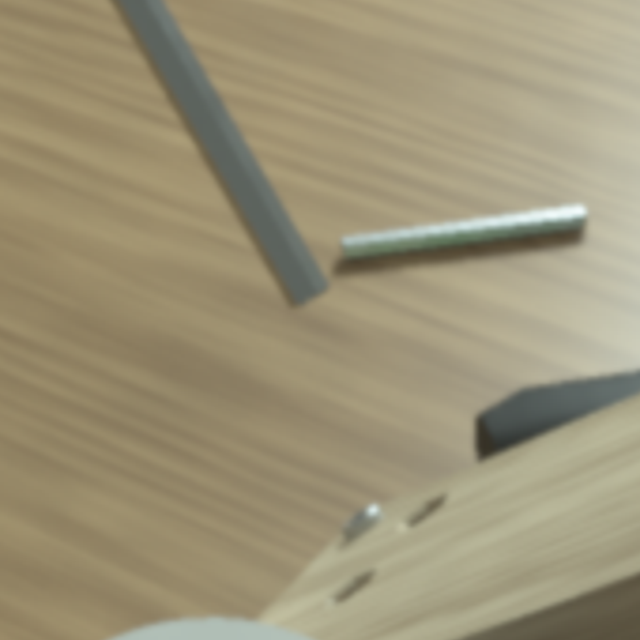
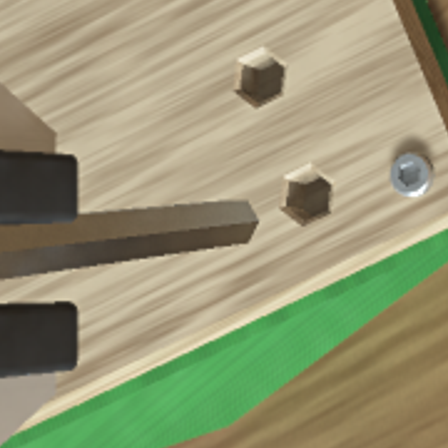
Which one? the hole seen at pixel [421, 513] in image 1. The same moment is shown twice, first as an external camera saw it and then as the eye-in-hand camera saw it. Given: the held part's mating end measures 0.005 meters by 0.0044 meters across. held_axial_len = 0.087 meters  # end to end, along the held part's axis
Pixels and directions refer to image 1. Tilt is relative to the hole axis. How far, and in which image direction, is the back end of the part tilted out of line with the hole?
5° to the right
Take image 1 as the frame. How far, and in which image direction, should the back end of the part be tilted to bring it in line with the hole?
5° to the left
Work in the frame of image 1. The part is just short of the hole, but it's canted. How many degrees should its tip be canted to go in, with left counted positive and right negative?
-5°
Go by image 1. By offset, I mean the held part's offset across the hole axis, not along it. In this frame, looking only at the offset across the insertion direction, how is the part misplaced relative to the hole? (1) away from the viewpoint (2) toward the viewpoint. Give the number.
1
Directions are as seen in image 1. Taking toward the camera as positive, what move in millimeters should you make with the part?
4 mm
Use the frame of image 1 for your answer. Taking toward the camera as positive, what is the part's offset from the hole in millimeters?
-4 mm
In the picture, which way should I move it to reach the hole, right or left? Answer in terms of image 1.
left
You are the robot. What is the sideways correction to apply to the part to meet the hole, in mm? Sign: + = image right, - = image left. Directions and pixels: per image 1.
-4 mm
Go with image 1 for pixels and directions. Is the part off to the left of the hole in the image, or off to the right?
It's off to the right.
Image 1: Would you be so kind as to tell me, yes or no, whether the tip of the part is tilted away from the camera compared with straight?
No
